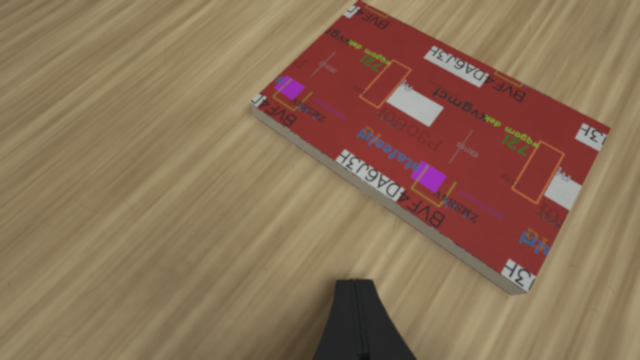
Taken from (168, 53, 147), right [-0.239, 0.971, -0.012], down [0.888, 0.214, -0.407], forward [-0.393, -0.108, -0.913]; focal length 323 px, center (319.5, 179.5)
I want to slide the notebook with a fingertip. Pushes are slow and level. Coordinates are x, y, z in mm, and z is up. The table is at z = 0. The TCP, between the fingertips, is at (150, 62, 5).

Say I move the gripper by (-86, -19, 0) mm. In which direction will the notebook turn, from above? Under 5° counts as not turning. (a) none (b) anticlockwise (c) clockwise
c
